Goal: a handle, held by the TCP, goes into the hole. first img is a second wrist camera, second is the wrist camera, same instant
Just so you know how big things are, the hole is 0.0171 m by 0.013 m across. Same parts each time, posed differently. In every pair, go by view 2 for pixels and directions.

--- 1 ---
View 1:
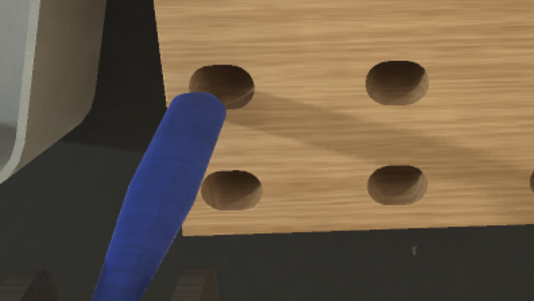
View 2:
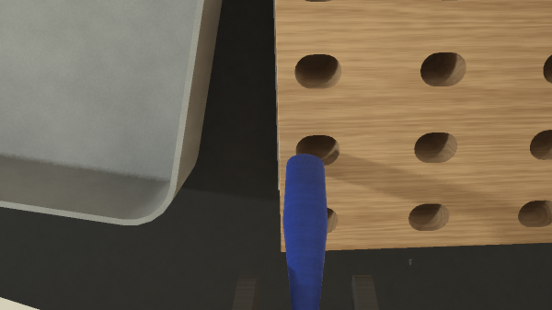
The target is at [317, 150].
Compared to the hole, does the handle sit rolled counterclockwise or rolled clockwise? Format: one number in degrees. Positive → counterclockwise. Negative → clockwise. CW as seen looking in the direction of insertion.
-6.6
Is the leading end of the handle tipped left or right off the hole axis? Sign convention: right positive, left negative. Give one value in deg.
+4.0

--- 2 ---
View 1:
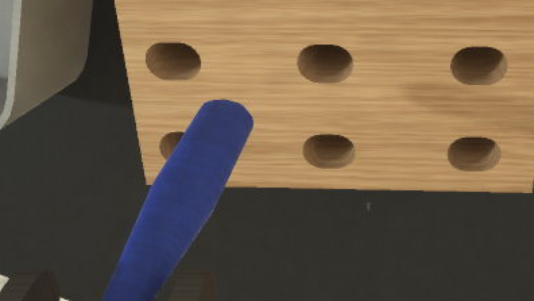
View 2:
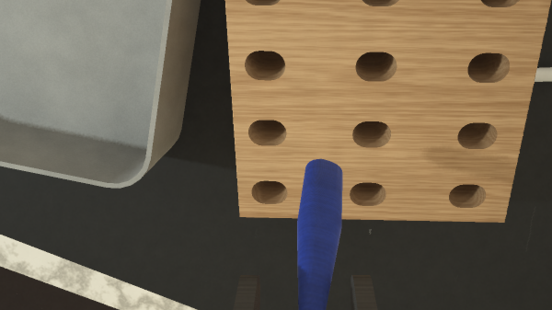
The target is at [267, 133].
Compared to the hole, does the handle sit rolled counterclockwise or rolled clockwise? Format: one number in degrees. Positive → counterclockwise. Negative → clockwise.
-15.5
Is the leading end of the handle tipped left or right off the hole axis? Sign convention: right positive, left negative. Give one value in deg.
+2.9
